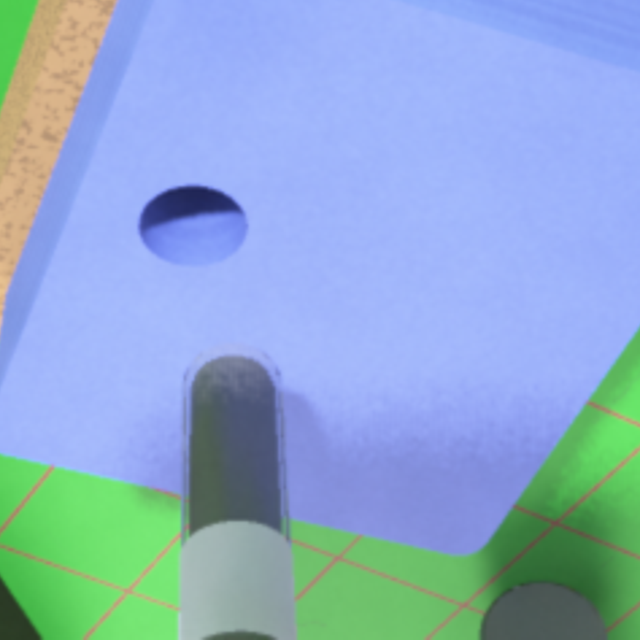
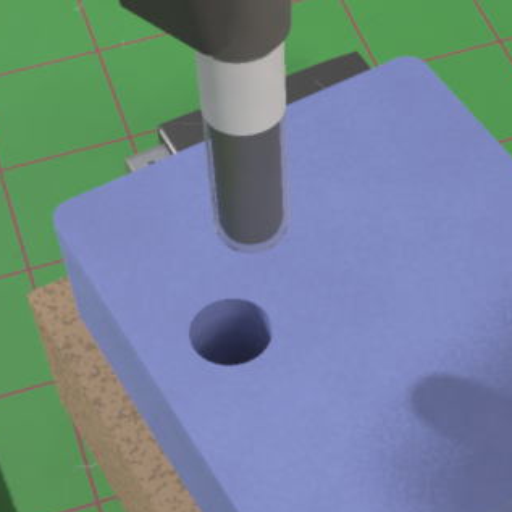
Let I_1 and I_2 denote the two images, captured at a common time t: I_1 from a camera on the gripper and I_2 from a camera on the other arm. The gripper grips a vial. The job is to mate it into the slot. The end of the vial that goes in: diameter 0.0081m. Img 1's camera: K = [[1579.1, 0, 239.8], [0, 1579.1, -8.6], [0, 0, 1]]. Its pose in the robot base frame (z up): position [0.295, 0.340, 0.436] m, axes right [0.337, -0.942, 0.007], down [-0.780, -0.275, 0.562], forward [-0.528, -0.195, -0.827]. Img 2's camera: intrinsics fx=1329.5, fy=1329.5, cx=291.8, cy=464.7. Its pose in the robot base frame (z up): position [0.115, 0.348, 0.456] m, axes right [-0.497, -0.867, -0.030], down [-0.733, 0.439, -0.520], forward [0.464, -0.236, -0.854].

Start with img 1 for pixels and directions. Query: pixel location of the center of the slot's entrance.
(193, 226)

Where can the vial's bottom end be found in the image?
(232, 374)

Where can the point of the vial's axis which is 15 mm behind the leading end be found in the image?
(235, 529)

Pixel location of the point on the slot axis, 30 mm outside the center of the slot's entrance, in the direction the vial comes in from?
(185, 505)

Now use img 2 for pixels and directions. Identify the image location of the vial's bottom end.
(251, 227)

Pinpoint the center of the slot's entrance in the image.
(230, 331)

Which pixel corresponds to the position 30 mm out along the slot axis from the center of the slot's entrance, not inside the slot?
(209, 145)

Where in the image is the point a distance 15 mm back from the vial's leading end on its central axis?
(244, 123)

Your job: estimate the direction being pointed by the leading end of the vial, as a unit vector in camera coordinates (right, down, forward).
[0.02, 0.53, 0.85]

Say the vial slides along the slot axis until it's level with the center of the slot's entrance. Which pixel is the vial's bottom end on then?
(259, 319)

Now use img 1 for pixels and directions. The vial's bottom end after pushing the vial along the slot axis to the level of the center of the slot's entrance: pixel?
(231, 238)

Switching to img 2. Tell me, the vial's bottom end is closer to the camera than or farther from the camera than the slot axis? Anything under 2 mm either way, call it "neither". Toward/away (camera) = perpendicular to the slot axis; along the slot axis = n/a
neither

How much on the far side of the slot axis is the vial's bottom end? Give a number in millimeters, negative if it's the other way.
1.4

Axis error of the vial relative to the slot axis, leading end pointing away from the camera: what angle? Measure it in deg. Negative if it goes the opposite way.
0

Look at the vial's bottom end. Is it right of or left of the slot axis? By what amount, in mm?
3.5 mm right

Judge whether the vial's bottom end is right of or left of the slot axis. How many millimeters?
3.5 mm right

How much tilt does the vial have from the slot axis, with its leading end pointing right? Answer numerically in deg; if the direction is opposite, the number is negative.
-1
